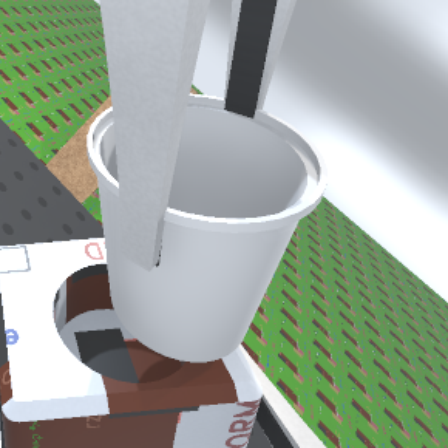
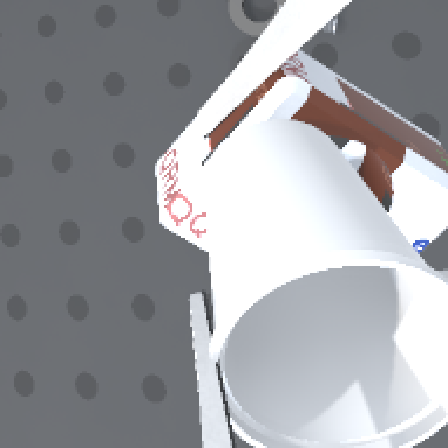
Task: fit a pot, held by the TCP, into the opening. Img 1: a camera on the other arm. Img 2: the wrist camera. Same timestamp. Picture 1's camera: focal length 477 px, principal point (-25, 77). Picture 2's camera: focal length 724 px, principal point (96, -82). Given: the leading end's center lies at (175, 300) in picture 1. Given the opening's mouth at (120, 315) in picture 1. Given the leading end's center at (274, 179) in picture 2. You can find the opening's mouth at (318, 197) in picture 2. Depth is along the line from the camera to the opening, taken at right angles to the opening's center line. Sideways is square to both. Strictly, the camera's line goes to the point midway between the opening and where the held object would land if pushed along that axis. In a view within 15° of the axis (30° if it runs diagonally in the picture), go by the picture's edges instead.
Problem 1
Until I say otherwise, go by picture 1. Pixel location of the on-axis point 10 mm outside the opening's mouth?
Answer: (123, 285)

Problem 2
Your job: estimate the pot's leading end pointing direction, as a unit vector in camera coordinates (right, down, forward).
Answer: [0.10, 0.89, 0.45]

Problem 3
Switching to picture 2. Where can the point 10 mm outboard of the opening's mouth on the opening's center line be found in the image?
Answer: (332, 231)

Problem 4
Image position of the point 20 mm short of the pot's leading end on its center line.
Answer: (301, 250)

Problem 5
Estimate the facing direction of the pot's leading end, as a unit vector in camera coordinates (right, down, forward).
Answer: [-0.01, -0.31, 0.95]

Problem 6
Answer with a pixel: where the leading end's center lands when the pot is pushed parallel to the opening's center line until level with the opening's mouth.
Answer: (271, 169)

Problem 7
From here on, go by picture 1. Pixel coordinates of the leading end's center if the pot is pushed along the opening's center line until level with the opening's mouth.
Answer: (174, 309)

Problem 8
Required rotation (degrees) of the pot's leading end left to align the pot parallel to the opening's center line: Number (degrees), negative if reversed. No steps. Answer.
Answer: 1

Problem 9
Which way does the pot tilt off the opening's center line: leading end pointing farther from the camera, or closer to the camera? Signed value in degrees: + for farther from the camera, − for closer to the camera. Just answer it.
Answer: 2

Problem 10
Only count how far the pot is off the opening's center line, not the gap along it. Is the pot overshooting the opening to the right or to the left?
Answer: right

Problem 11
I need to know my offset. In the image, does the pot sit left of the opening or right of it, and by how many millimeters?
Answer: Right of it, 11.4 mm

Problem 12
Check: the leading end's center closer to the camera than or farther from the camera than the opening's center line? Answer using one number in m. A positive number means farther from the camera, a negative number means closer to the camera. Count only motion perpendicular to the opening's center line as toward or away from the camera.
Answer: 0.0059
